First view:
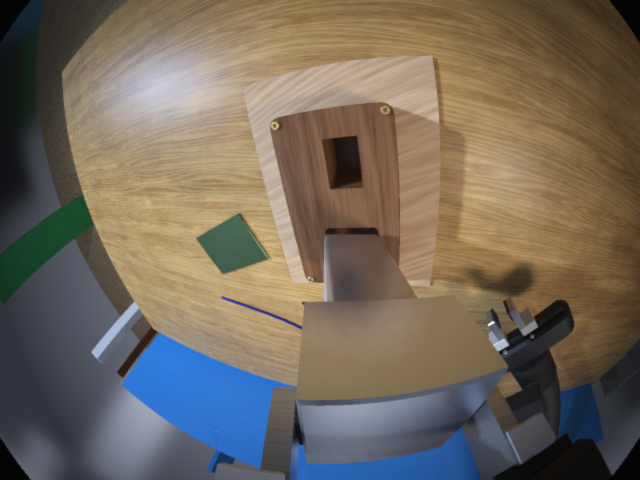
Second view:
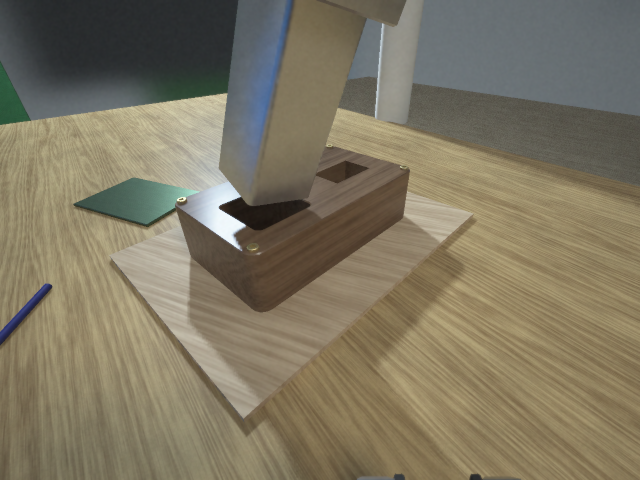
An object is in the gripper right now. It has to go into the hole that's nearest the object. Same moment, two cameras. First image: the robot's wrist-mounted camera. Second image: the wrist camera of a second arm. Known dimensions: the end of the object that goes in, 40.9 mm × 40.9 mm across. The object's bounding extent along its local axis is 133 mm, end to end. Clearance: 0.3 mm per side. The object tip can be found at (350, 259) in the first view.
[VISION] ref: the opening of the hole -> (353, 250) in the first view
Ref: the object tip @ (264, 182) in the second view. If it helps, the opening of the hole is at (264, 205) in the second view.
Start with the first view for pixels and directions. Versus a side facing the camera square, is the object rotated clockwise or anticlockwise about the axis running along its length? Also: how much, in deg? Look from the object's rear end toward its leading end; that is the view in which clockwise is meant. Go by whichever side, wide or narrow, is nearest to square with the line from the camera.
17.0° clockwise

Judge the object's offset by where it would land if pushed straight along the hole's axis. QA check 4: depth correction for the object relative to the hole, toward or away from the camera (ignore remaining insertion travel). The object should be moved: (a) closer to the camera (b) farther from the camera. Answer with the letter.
b

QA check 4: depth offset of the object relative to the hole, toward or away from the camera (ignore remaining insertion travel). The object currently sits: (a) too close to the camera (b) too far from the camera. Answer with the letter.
a

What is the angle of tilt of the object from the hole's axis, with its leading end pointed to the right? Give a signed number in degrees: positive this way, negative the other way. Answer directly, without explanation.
-12.5

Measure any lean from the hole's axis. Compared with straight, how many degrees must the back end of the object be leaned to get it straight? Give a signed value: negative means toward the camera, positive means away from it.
+14.0°

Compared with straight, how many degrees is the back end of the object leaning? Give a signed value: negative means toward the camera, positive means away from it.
-14.0°

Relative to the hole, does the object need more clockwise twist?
No.
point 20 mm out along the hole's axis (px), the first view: (350, 265)
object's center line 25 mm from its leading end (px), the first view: (355, 276)
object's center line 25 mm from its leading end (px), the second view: (273, 142)
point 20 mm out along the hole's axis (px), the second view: (260, 174)
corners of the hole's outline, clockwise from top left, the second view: (217, 206), (270, 185), (312, 204), (258, 231)
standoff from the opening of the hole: 14.9 mm
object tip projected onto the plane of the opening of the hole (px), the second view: (267, 204)
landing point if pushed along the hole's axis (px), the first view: (353, 248)

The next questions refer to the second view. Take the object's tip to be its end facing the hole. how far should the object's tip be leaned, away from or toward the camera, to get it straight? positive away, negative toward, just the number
-7.7°

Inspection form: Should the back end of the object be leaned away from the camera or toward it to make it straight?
The back end should be leaned 7.7° away from the camera.
